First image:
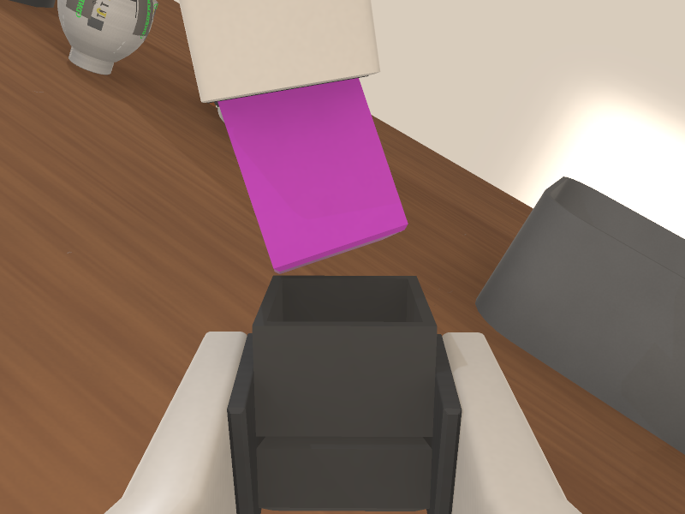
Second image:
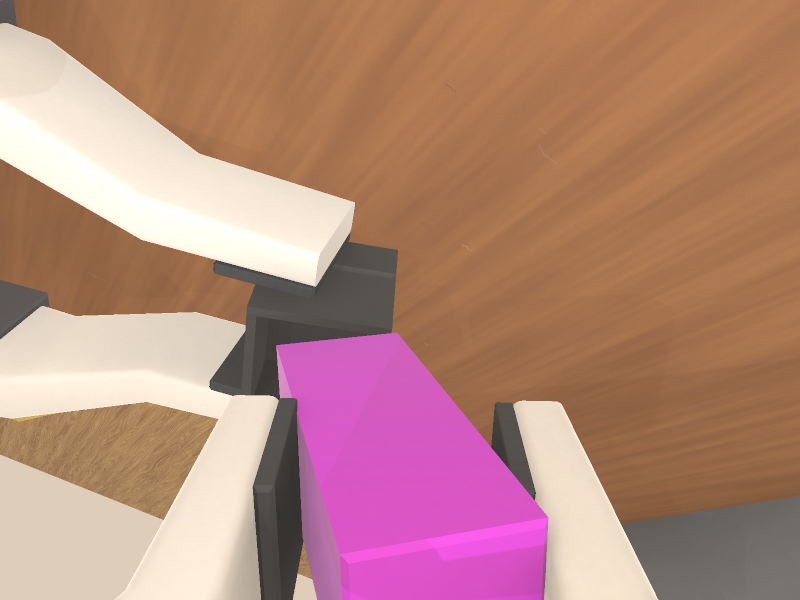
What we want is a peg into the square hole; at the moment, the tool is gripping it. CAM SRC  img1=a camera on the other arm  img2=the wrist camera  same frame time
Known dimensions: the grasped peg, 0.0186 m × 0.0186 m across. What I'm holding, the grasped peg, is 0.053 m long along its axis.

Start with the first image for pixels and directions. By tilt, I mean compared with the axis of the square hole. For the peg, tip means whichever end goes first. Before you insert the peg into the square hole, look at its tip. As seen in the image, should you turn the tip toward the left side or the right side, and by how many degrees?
The left side, 19 degrees

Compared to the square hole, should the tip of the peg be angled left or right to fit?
Left.

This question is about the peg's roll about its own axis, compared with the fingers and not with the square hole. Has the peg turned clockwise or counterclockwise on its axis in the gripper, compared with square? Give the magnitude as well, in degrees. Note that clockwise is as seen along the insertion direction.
counterclockwise, 2 degrees

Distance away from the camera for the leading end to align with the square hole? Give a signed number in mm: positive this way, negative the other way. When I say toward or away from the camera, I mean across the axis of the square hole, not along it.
-4.9

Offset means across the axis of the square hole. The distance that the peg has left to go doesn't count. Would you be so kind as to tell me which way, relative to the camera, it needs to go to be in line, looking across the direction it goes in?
Toward the camera

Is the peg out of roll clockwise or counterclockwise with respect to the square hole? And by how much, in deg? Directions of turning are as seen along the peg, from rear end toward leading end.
counterclockwise, 9 degrees

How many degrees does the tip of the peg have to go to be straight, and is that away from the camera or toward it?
15°, away from the camera
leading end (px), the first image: (336,253)
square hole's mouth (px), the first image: (344,297)
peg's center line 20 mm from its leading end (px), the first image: (292,123)
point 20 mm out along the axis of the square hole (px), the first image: (345,152)
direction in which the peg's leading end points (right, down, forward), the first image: [0.32, 0.95, -0.01]
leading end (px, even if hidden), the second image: (339,393)
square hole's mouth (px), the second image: (312,374)
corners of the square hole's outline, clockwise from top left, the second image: (256,316), (380,335), (363,426), (249,409)
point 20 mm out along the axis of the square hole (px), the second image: (292,464)
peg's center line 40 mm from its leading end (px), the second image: (409,543)
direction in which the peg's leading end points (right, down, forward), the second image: [-0.26, -0.27, 0.93]
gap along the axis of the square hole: 5.1 mm
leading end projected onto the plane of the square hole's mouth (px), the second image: (343,373)
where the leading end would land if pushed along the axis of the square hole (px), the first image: (336,287)

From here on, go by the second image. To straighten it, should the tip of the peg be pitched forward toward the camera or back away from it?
The tip should be pitched forward toward the camera.

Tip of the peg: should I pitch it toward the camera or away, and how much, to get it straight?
Toward, 20°
